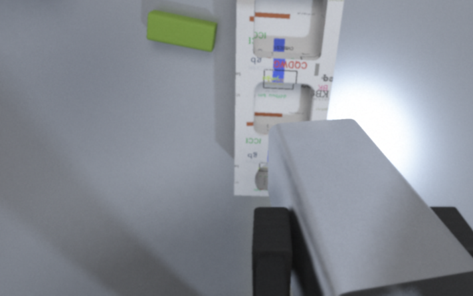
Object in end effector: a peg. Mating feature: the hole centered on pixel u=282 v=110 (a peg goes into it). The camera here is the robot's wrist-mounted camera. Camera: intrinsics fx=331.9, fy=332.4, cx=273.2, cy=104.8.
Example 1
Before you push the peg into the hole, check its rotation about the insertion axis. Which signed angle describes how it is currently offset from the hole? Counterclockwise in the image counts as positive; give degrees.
+3°

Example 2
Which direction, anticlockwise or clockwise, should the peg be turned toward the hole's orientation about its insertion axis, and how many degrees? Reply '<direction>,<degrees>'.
clockwise,3

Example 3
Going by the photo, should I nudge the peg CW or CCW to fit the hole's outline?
Nudge it 3° CW.

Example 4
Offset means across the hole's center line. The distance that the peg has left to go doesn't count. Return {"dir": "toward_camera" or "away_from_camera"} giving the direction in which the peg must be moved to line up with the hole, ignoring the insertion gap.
{"dir": "away_from_camera"}

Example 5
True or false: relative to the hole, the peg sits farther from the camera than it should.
False

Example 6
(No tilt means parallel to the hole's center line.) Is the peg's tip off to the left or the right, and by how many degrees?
The left, 9°

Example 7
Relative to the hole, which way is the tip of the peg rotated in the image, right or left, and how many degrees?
Left, 9 degrees

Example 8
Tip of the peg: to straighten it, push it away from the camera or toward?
Away

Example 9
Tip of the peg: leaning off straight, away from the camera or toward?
Toward

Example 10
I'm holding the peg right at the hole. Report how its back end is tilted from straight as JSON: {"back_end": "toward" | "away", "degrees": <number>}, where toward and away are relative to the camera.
{"back_end": "away", "degrees": 3}

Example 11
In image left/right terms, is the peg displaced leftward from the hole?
No

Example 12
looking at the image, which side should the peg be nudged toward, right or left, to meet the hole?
left

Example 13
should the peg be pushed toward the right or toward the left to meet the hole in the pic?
toward the left
